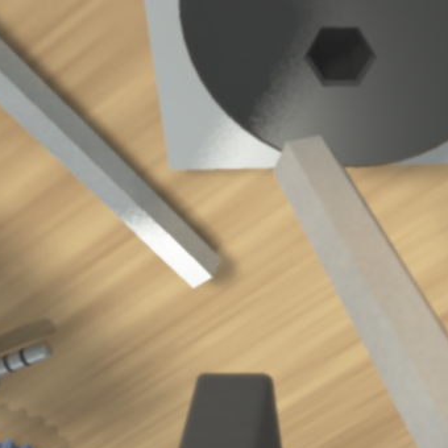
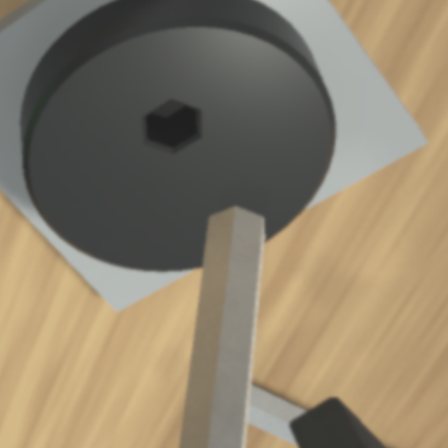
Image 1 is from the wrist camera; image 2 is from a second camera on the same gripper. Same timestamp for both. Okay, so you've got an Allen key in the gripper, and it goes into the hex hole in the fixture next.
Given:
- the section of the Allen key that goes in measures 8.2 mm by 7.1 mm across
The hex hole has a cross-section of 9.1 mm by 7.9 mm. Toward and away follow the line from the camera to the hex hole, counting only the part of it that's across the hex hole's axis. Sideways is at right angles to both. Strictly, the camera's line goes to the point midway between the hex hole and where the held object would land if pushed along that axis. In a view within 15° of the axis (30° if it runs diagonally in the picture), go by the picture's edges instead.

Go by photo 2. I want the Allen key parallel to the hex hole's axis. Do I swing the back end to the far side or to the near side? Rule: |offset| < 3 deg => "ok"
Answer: near side
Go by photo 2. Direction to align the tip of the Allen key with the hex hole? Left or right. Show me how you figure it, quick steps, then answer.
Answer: Leading end at (237, 224), hex hole at (172, 127)
Gap along the axis ≈ 29.7 mm
Pushed straight in, it lands at (205, 110)
Its miss has a component of 36.7 px right
Scale that way ≈ 6.6 px/mm
Offset = 36.7 / 6.6 = 5.6 mm
Answer: left
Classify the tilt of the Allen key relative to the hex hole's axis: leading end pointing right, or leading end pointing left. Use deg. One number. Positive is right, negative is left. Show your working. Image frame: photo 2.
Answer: Leading end at (237, 224)
30 mm back along its center line: (217, 397)
If it were straight, that would be at (279, 376)
The difference has a component of 64.8 px left
At about 8.55 px/mm, that's 64.8 / 8.55 = 7.6 mm
Its back end leans asin(7.6 / 30) = 15° that way, so its leading end points right
Answer: 15
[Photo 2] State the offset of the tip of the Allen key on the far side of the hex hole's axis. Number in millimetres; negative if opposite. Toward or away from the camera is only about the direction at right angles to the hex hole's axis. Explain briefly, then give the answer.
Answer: Photo 2: leading end at (237, 224), hex hole at (172, 127)
Photo 1: leading end at (304, 162), hex hole at (340, 57)
Let g be the gap along the axis, d the offset away from photo 2's camera, and s the offset to the right in photo 2
s ≈ 5.6 mm
In photo 2 it looks 15.3 mm out along the axis: 0.56 g + 0.83 d - 0.02 s = 15.3
In photo 1 it looks 11.8 mm out along the axis: 0.43 g - 0.82 d - 0.39 s = 11.8
Solving: g = 29.7 mm, d = -1.5 mm
Answer: -1.5
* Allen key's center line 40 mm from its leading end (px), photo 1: (430, 379)
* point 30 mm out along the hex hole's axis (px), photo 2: (199, 243)
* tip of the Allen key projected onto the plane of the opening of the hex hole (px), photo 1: (300, 54)
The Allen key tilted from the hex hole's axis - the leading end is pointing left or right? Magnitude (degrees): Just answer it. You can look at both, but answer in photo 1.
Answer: left, 15 deg
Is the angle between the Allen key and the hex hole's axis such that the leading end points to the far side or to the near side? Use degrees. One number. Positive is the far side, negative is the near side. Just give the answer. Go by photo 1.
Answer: -1
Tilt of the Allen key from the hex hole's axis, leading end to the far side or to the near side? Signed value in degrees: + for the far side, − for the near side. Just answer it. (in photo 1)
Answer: -1
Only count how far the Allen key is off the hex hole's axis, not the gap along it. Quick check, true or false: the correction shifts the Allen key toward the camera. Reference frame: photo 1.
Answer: False
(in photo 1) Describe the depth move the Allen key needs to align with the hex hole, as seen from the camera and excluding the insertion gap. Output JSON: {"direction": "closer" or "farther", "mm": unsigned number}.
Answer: {"direction": "farther", "mm": 0.8}
